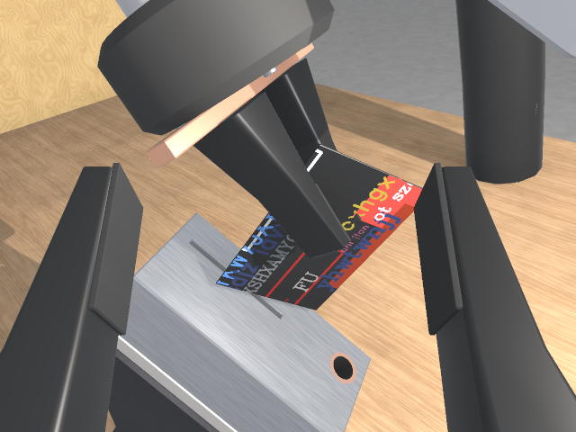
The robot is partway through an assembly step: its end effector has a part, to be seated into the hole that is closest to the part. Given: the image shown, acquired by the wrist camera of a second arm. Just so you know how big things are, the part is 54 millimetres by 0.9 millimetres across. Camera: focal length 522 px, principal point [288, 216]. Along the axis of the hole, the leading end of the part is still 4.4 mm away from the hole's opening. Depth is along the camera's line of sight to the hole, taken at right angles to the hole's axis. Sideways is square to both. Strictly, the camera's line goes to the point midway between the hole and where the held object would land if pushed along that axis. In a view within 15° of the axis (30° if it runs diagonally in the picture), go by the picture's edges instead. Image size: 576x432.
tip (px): [268, 297]
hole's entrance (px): [236, 278]
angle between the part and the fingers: 65°
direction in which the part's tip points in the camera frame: [-0.51, 0.65, 0.57]
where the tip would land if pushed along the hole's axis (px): [263, 301]
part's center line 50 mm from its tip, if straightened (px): [328, 241]

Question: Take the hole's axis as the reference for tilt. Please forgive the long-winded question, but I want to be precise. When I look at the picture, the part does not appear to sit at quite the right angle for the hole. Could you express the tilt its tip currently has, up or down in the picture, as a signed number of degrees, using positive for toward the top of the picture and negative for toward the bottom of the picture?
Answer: -5°

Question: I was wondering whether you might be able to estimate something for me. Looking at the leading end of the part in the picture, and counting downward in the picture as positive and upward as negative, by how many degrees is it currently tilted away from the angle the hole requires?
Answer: +5°

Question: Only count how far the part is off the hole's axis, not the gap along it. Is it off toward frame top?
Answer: No

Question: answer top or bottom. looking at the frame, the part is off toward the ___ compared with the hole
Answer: bottom

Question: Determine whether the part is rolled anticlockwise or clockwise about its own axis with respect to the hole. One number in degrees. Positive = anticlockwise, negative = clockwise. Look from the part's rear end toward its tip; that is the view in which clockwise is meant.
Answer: 30

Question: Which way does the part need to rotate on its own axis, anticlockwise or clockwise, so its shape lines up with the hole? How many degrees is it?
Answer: clockwise, 30°

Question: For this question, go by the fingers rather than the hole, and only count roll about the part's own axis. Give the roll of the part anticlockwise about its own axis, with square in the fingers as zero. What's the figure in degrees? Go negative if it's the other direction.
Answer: 30

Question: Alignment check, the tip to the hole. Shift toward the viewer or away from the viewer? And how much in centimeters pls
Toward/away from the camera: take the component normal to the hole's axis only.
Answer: toward, 0.24 cm

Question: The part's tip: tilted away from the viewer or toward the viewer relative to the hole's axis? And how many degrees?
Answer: toward, 5°

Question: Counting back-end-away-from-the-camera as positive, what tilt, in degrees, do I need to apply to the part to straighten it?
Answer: -5 degrees
